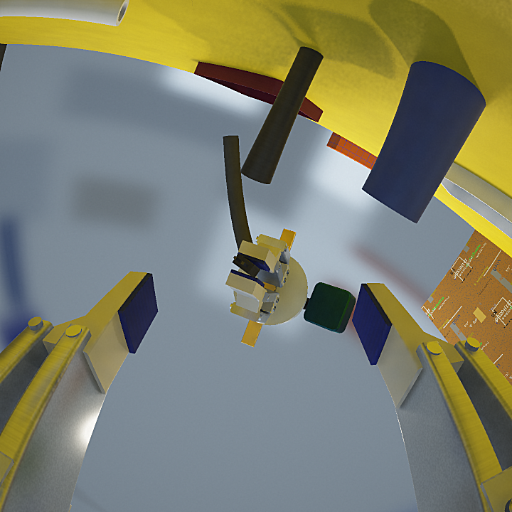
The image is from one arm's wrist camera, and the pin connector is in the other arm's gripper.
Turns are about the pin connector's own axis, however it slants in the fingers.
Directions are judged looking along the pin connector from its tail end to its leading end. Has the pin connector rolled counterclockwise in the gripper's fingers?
yes
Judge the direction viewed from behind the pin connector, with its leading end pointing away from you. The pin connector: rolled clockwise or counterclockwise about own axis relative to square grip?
counterclockwise
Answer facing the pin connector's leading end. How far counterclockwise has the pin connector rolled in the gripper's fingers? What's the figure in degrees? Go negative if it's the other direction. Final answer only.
-16
